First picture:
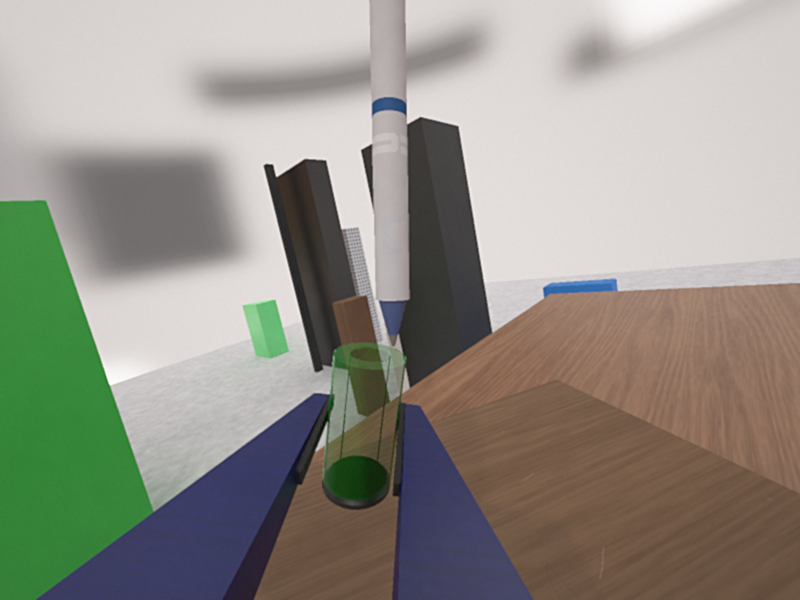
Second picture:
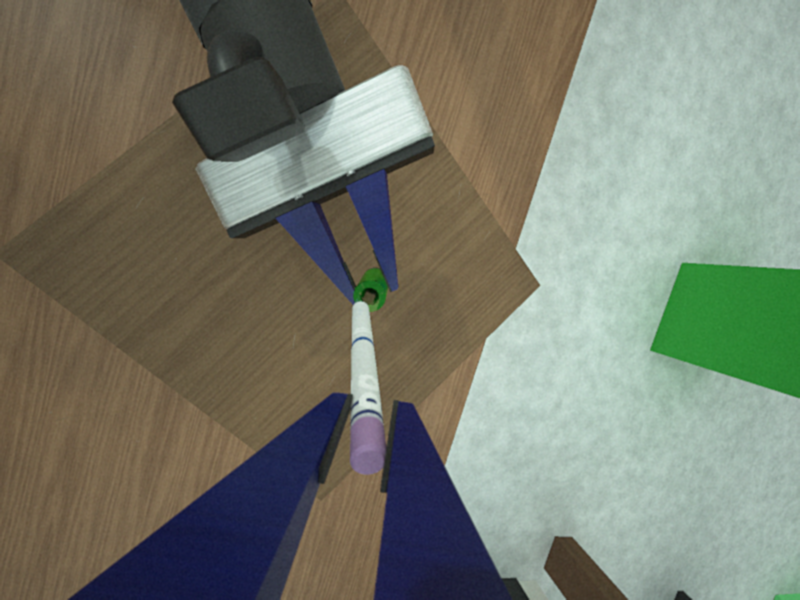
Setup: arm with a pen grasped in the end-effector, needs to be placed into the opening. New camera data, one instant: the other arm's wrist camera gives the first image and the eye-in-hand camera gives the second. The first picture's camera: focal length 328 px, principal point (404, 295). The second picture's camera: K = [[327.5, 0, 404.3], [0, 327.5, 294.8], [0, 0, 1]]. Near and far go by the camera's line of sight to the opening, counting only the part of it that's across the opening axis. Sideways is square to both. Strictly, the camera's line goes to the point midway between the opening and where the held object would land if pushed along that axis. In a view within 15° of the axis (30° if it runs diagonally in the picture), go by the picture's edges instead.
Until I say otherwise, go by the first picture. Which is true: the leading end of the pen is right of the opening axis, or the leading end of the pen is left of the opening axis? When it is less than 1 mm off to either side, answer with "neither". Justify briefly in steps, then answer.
Leading end at (393, 346), opening at (370, 353)
Gap along the axis ≈ 2.8 mm
Pushed straight in, it lands at (392, 355)
Its miss has a component of 21.7 px right
Scale that way ≈ 3.75 px/mm
Offset = 21.7 / 3.75 = 5.8 mm
Answer: Right

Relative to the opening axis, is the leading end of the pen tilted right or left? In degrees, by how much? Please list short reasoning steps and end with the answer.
Leading end at (393, 346)
50 mm back along its center line: (389, 152)
If it were straight, that would be at (416, 148)
The difference has a component of 26.3 px left
At about 4.03 px/mm, that's 26.3 / 4.03 = 6.5 mm
Its rear end leans asin(6.5 / 50) = 7° that way, so its leading end points right
Answer: Right, 7°

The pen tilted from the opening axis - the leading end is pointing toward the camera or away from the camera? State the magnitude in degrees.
Toward, 5°

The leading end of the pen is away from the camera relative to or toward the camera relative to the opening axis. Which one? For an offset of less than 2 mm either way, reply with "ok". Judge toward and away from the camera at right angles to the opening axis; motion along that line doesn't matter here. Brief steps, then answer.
The first picture: leading end at (393, 346), opening at (370, 353)
The second picture: leading end at (360, 302), opening at (369, 296)
Let g be the gap along the axis, d the offset away from the first picture's camera, and s the offset to the right in the first picture
s ≈ 5.8 mm
In the first picture it looks 2.5 mm out along the axis: 0.94 g + 0.34 d - 0.01 s = 2.5
In the second picture it looks -3.8 mm across the axis (right is positive): 0.74 d - 0.67 s = -3.8
Solving: g = 2.7 mm, d = 0.1 mm
Answer: ok

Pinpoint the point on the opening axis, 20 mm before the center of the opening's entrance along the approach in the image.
(378, 279)

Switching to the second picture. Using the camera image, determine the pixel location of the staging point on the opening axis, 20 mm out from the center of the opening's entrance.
(365, 307)

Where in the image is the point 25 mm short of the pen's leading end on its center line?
(361, 317)

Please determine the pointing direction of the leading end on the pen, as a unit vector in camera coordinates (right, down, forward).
[-0.15, -0.29, 0.94]

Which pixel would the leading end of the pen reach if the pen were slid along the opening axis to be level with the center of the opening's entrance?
(360, 300)
